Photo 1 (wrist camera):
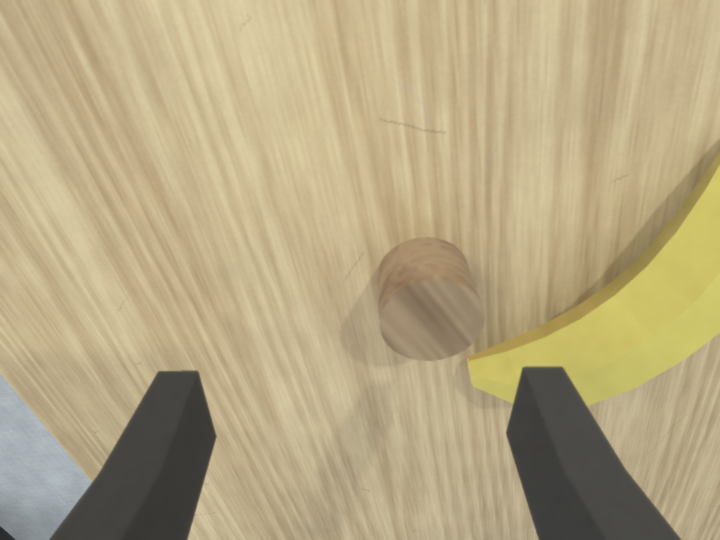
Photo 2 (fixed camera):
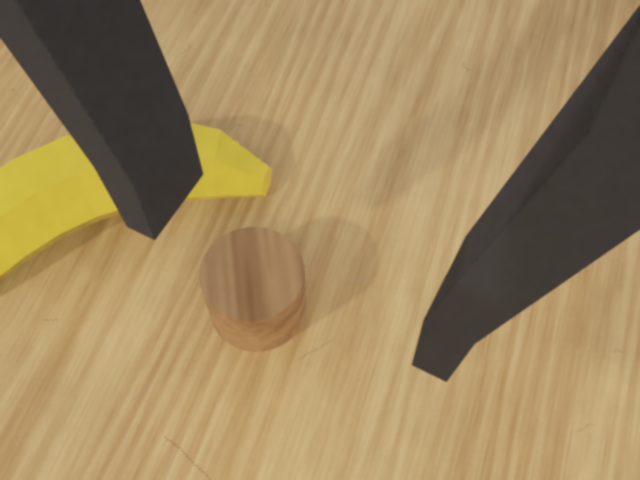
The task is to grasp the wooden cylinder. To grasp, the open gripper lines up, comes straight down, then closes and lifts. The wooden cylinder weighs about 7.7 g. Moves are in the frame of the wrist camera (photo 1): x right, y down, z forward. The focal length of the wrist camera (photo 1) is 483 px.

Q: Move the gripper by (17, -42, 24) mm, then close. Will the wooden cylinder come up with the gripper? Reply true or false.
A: false

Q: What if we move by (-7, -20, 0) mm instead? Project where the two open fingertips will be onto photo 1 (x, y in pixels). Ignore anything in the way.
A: (176, 307) and (481, 303)

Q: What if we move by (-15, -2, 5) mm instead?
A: (143, 390) and (433, 386)
